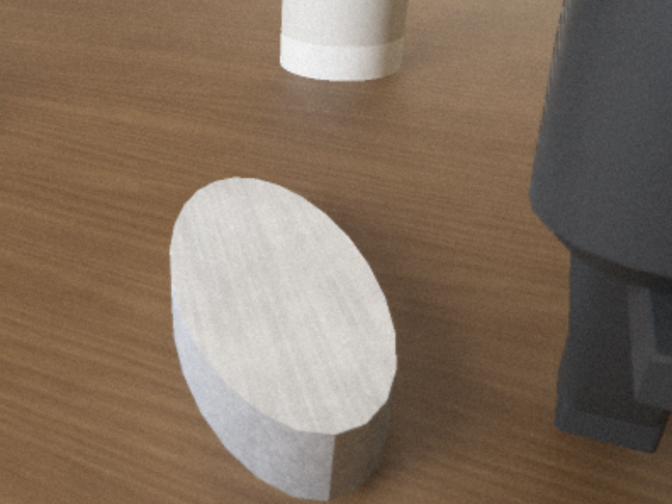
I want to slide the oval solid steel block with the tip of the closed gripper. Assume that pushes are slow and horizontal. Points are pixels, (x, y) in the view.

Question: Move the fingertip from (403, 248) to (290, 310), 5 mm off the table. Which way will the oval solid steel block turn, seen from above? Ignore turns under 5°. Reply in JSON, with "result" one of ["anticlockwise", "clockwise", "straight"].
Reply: {"result": "straight"}
